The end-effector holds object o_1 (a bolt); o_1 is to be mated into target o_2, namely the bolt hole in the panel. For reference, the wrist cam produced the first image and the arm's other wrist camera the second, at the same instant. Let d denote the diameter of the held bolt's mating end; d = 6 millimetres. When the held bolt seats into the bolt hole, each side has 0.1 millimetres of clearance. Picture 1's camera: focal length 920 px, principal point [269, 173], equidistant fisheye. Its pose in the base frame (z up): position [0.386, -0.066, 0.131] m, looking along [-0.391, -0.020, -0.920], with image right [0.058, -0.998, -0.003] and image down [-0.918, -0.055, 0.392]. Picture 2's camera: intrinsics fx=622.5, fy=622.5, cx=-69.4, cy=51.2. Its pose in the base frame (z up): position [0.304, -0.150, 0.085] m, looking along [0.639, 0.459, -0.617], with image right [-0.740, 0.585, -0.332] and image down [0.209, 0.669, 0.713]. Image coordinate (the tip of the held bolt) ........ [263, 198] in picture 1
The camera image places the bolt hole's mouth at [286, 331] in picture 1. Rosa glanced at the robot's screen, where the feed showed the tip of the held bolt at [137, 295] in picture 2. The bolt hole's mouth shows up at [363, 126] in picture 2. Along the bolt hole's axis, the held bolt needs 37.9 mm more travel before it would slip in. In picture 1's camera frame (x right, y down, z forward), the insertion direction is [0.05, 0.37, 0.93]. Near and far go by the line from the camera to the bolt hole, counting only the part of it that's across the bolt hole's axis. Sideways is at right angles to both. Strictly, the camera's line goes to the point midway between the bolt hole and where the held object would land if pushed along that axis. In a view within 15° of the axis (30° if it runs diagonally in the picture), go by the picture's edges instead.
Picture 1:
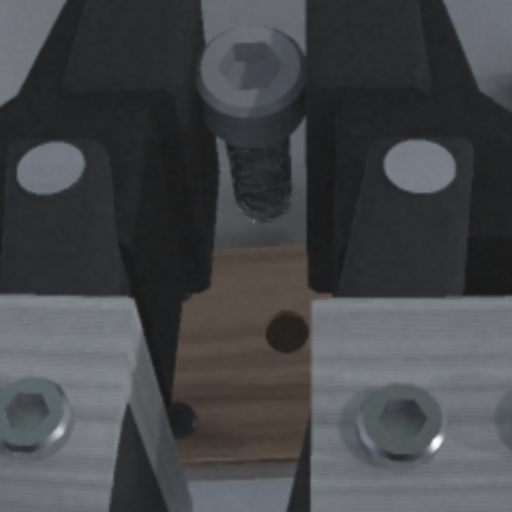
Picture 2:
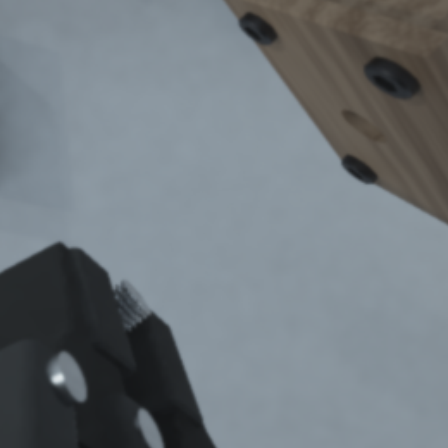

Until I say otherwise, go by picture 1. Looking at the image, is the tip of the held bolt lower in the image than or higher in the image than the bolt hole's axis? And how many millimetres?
higher, 6.0 mm

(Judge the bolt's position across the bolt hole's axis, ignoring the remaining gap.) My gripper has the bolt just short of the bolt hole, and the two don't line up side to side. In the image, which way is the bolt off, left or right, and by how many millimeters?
Left, 1.3 mm

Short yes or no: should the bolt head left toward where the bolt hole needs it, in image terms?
No

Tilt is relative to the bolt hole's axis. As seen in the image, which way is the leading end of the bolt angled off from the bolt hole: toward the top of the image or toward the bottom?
bottom

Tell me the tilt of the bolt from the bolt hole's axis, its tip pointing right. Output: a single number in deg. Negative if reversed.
0
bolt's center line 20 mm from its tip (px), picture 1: [252, 90]
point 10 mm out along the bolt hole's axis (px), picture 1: [284, 315]
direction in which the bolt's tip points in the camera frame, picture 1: [0.04, 0.48, 0.88]
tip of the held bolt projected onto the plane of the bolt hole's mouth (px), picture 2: [328, 113]
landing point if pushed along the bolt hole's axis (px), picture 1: [277, 290]
